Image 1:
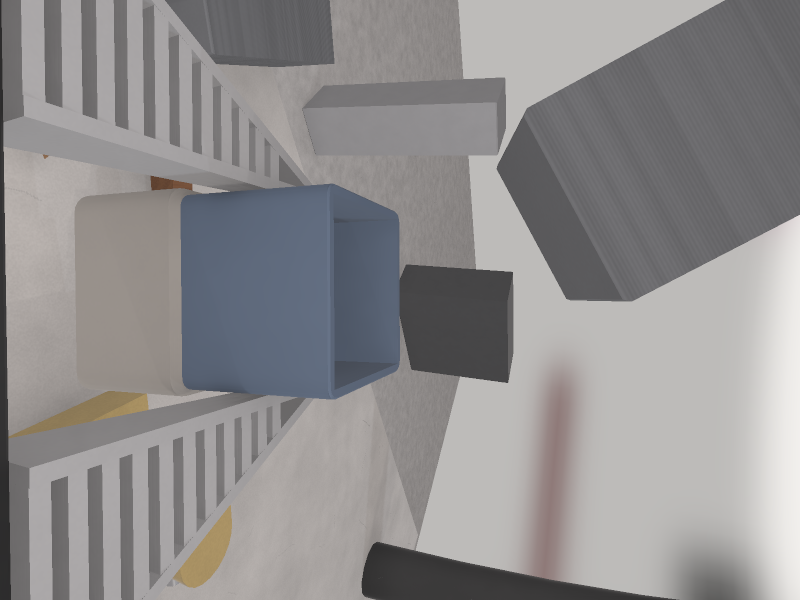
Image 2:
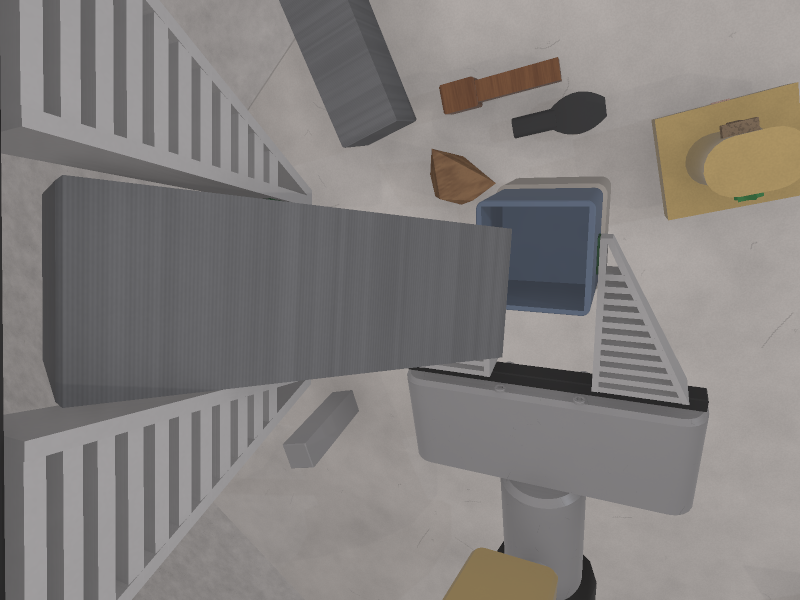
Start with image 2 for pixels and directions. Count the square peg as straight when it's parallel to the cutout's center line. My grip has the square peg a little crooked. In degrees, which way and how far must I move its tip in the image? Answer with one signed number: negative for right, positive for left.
29°
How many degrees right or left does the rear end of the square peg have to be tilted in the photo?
29° right.
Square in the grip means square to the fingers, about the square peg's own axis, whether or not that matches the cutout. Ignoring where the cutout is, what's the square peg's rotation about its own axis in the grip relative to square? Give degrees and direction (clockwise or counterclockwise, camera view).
5° clockwise
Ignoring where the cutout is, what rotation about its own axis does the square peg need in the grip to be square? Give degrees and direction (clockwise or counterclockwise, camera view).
5° counterclockwise
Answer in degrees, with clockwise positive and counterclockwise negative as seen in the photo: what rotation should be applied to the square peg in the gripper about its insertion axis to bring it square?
-5°
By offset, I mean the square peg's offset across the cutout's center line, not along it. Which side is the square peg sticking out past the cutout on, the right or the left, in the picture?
left
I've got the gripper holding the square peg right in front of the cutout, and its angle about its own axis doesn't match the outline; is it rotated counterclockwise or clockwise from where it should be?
It's rotated 3° counterclockwise from where it should be.
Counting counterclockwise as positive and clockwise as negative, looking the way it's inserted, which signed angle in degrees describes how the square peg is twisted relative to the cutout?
3°
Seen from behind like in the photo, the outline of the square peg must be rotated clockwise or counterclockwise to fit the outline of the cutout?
clockwise
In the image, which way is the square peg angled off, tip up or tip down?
Tip down
